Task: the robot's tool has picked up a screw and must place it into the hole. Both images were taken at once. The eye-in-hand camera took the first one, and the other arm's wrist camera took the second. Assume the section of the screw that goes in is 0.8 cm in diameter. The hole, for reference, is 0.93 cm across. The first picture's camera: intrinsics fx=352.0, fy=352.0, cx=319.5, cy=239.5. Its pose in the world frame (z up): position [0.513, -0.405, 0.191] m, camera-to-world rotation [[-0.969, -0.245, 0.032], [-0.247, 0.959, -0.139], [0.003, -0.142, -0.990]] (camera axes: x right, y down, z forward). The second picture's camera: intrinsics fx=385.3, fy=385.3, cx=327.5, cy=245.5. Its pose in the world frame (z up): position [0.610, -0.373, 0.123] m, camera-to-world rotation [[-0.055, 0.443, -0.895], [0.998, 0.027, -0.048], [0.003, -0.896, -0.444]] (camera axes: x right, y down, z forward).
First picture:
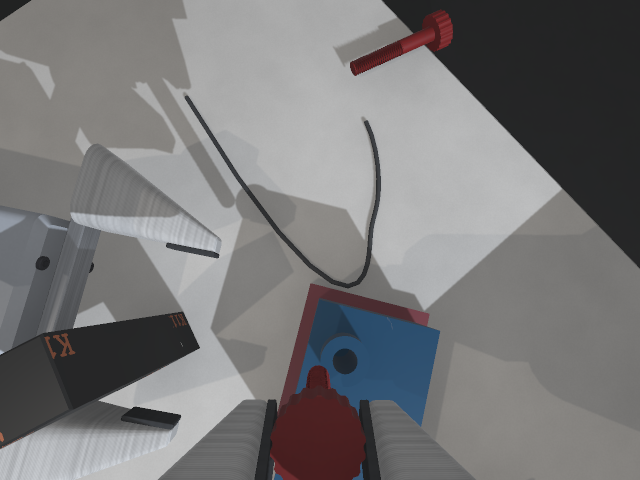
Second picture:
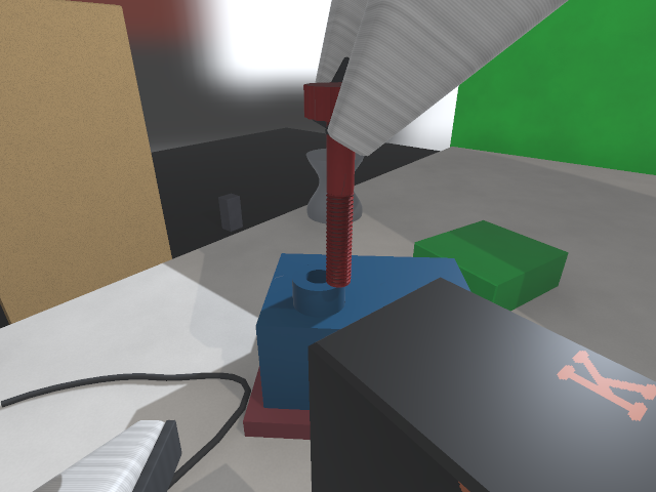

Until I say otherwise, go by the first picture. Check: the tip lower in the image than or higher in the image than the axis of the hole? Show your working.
Tip at [318, 376], hole at [345, 361]
Gap along the axis ≈ 3.4 mm
Pushed straight in, it lands at [318, 374]
Its miss has a component of 12.8 px down in the image
Scale that way ≈ 2.81 px/mm
Offset = 12.8 / 2.81 = 4.6 mm
So: Lower

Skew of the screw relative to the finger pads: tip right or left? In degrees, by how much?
0°
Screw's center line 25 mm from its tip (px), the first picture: [318, 397]
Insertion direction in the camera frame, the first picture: [0.00, 0.14, 0.99]
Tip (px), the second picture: [338, 281]
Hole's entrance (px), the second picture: [318, 276]
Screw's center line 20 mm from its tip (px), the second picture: [339, 223]
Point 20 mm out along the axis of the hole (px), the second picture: [318, 222]
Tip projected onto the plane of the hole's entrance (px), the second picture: [338, 290]
